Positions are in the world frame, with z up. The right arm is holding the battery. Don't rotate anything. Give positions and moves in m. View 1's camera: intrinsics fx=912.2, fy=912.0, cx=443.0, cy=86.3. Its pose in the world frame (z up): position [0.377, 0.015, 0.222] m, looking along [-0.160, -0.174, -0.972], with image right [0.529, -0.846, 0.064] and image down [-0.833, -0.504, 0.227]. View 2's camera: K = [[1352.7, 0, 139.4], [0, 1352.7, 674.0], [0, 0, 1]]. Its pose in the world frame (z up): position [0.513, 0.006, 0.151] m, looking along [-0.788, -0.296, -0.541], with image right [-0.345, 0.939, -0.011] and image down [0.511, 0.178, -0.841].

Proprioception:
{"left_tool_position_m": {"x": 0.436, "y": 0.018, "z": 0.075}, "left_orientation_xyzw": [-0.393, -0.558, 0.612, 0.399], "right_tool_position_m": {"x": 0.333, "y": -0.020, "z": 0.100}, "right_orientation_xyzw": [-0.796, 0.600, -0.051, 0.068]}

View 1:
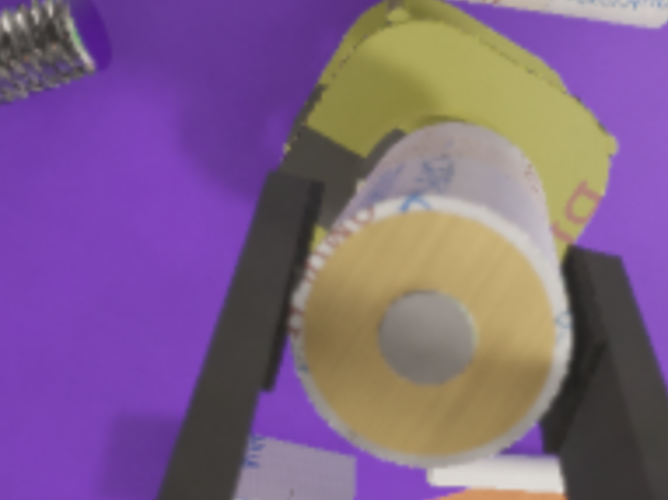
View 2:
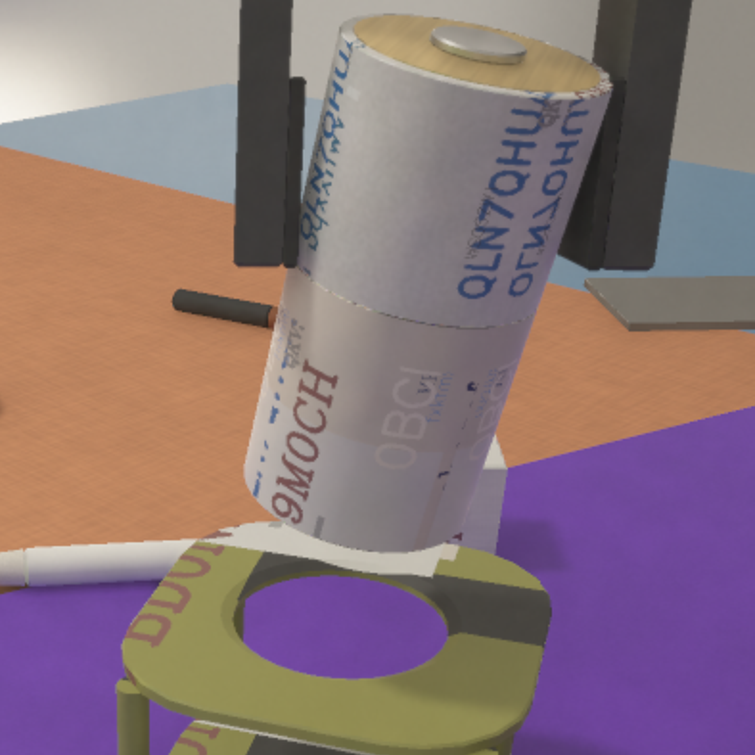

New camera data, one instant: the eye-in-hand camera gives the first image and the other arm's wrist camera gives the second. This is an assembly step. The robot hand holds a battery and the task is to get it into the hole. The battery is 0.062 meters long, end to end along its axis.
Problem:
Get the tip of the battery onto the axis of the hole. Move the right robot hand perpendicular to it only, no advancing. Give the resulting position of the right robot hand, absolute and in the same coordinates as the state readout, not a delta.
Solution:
{"x": 0.327, "y": -0.022, "z": 0.100}
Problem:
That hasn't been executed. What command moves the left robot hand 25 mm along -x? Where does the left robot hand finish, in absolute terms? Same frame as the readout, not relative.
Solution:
{"x": 0.411, "y": 0.018, "z": 0.075}
